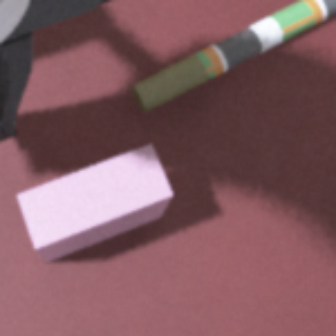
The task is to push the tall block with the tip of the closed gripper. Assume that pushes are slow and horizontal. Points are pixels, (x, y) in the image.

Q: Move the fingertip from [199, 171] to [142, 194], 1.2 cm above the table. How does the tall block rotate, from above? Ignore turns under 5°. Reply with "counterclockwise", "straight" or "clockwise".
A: straight
